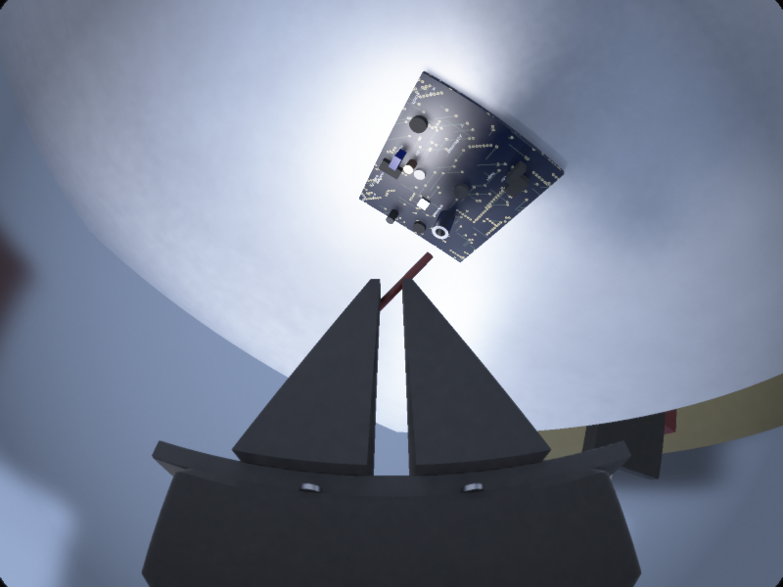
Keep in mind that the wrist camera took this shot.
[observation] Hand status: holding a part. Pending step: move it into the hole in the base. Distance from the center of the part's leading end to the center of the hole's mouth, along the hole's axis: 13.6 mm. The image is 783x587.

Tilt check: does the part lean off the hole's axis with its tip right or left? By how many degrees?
21° right

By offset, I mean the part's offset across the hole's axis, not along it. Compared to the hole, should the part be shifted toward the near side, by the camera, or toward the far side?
Toward the near side, 2.6 mm.

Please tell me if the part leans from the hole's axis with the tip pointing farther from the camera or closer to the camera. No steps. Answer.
Closer

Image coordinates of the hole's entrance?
[440, 232]

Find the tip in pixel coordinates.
[430, 254]

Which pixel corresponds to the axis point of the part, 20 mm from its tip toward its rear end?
[400, 284]

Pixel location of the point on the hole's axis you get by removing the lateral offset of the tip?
[432, 251]

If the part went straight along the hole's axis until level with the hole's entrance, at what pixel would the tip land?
[438, 235]

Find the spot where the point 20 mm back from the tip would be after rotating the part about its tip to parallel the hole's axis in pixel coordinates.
[416, 286]

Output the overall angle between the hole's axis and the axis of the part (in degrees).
33
